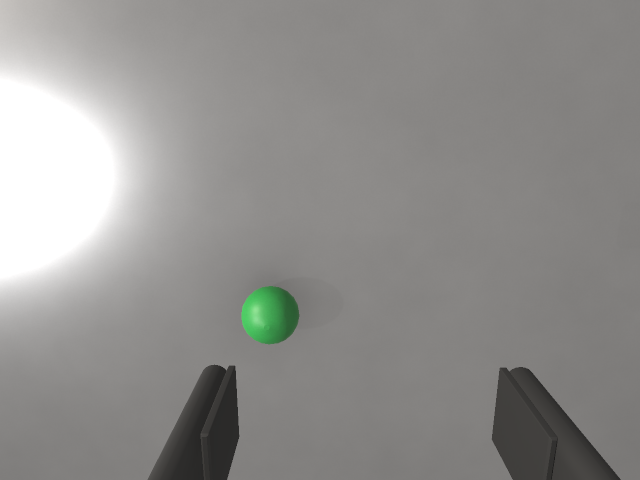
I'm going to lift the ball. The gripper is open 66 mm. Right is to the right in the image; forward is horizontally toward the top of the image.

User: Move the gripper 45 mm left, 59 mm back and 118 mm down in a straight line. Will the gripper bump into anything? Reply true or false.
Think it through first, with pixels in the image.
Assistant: Path of the gripper's tip: (365, 402) to (263, 366)
Height above the table: 149 mm to 31 mm
Nothing is in the way.
Answer: false
